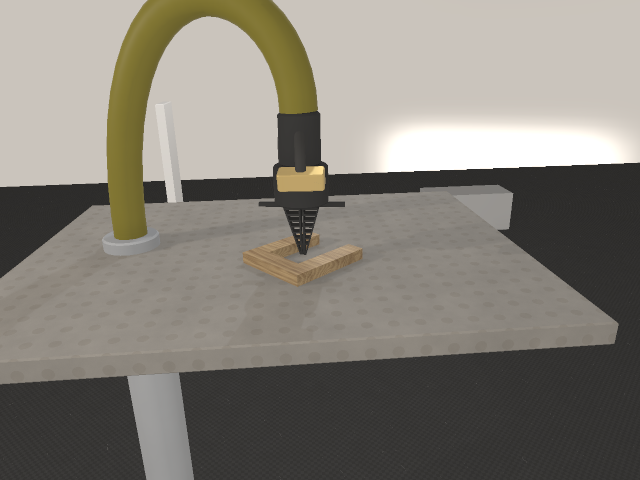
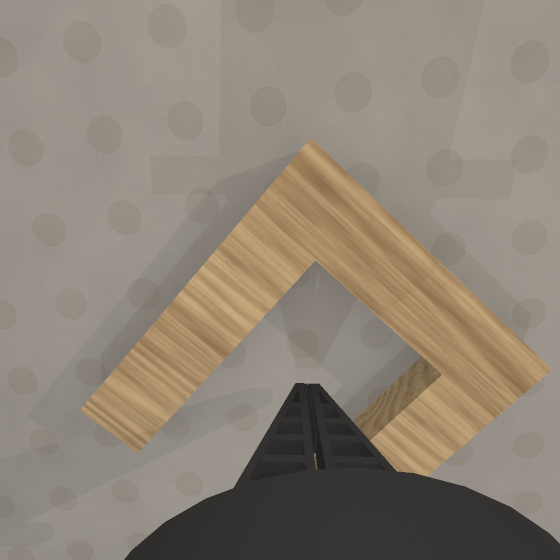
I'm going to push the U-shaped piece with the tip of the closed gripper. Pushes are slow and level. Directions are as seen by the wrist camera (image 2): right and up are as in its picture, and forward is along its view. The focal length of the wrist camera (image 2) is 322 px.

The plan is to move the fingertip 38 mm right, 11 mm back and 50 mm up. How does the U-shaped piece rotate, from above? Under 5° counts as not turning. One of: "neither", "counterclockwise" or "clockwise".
neither
